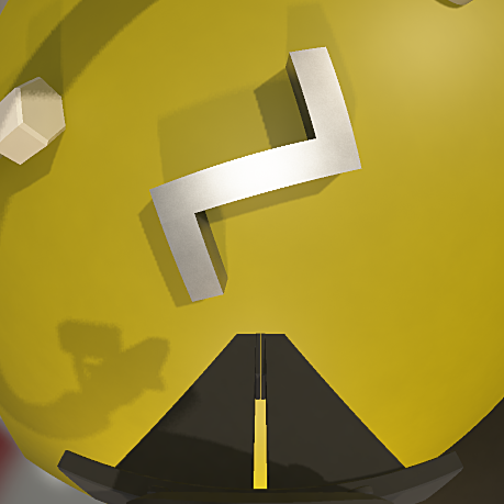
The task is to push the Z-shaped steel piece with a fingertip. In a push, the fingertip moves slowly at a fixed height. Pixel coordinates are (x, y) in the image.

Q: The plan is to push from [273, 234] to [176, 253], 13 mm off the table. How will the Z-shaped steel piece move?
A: It slides, and turns clockwise by about 15° (seen from above).
